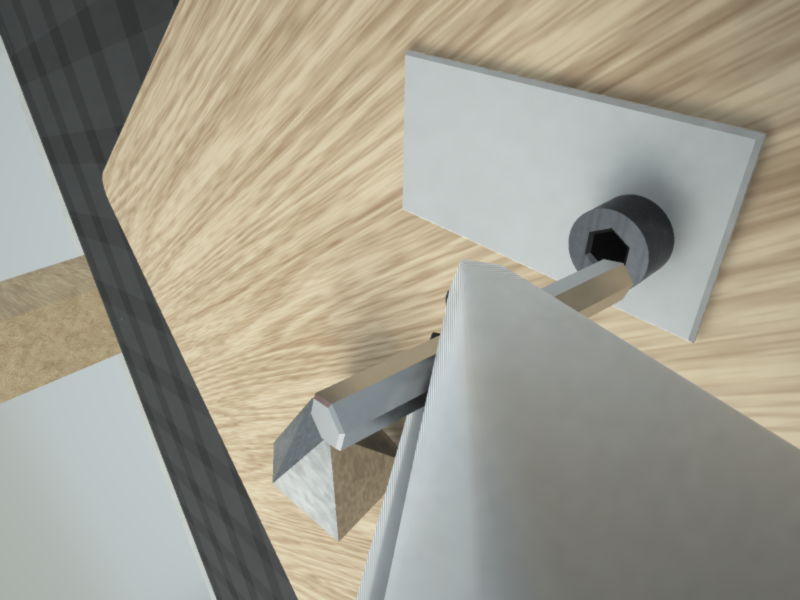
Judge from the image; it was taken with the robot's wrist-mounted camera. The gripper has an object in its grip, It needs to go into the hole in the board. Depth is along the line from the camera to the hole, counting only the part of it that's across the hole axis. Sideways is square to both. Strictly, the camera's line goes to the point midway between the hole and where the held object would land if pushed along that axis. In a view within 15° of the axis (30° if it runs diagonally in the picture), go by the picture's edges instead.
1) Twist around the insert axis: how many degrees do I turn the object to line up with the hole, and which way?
16°, counterclockwise
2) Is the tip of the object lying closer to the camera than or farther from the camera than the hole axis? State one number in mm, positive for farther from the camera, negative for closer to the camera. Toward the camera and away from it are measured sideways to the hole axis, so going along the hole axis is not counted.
-8
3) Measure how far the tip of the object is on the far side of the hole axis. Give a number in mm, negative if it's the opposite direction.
-8
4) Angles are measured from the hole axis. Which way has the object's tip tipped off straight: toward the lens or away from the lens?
Toward the lens, by 2°.
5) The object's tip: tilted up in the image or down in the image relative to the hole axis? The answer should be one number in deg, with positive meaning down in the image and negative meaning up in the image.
4
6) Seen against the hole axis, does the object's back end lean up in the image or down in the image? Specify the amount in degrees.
4° up
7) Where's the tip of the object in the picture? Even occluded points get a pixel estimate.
(614, 278)
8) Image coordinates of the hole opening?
(606, 251)
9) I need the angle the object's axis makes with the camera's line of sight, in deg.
39
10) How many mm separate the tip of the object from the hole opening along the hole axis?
13 mm
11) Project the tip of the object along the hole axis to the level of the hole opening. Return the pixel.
(662, 246)
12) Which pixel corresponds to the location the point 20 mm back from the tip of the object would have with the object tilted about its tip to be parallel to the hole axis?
(516, 343)
